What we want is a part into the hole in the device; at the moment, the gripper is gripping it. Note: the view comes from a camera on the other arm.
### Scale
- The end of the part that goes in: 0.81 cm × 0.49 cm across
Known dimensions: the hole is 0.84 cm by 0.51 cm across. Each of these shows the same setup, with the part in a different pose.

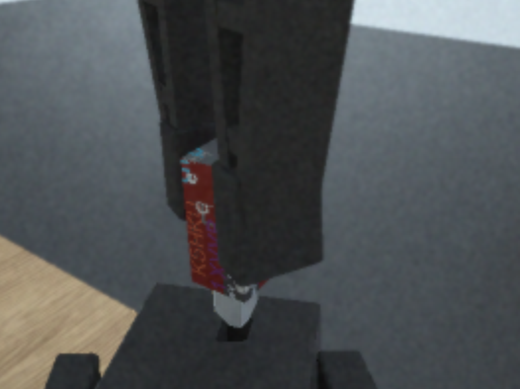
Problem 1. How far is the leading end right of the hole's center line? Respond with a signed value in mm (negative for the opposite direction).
0.8
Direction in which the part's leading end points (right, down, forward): [0.09, 0.96, 0.27]

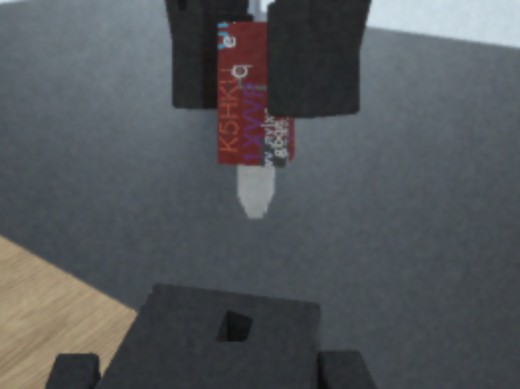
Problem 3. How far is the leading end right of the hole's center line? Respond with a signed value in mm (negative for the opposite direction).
4.7
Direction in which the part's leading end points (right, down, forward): [0.00, 1.00, 0.02]
